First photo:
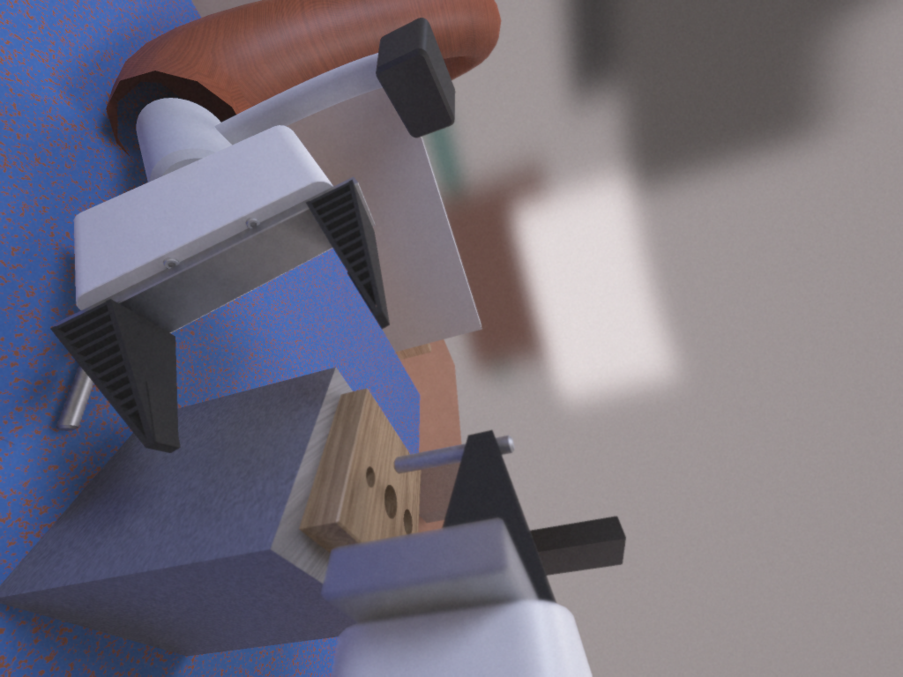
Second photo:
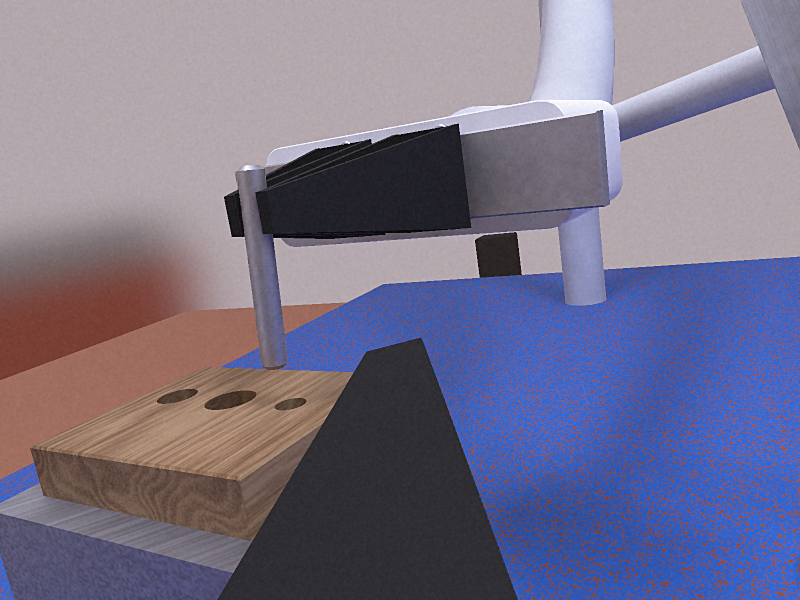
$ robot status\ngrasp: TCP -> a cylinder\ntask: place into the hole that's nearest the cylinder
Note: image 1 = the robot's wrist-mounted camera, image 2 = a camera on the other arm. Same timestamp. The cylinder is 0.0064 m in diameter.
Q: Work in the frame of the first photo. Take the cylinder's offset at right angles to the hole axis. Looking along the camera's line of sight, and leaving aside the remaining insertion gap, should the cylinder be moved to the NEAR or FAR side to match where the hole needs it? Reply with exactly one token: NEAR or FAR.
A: NEAR
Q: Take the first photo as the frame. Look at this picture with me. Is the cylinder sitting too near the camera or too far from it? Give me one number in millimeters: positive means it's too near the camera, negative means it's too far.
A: -2 mm
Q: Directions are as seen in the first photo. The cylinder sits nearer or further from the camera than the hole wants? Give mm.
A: Further, 2 mm.
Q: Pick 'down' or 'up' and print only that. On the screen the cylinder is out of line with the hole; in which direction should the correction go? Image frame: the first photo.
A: down
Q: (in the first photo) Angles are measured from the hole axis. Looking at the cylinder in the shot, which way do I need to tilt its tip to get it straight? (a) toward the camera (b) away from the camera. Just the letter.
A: a
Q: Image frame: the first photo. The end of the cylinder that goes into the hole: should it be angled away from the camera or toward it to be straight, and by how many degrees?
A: Toward the camera, 4°
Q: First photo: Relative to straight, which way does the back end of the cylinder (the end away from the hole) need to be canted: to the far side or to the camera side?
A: Far side
